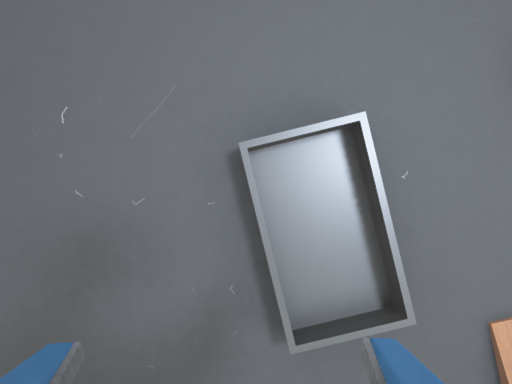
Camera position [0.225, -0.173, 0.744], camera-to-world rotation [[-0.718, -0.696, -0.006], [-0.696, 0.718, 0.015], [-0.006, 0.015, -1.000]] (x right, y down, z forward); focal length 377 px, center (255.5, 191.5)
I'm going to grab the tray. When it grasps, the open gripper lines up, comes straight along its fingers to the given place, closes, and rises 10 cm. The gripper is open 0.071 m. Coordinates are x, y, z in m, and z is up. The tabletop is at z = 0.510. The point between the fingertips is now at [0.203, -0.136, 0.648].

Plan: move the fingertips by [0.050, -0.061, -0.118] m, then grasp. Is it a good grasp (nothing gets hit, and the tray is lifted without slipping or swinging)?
No.

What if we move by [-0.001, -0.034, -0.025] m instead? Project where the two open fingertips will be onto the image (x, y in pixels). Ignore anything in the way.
[195, 243] and [416, 240]

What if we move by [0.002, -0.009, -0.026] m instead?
[135, 288] and [353, 285]
